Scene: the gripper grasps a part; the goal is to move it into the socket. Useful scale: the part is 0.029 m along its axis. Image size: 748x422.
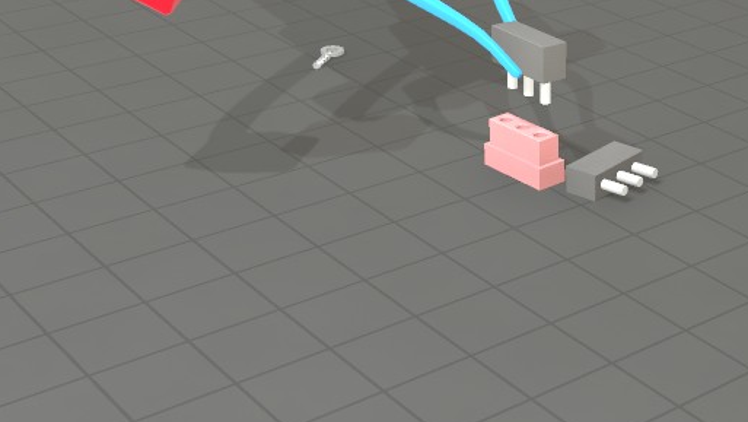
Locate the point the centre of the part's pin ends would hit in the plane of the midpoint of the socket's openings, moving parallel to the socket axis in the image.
(529, 131)
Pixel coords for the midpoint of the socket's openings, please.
(523, 126)
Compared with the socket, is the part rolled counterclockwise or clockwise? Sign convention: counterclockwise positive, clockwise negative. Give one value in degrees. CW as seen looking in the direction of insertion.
-2.8
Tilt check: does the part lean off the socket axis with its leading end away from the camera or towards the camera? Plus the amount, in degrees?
towards, 0.9°
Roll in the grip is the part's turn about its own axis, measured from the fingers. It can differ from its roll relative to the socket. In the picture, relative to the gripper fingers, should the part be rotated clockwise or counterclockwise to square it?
It should be rotated counterclockwise.
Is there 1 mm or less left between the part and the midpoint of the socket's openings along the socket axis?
no
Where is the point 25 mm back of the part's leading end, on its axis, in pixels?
(528, 41)
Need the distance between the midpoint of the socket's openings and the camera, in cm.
65.8 cm
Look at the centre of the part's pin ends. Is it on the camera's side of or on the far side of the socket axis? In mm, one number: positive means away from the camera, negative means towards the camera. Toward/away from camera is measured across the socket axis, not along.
-6.5
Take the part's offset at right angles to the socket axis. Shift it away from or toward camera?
Away
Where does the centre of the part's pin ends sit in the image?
(528, 94)
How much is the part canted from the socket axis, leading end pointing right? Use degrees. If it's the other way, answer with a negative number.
-1.0
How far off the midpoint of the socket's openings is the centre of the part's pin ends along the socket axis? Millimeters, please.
18.2 mm
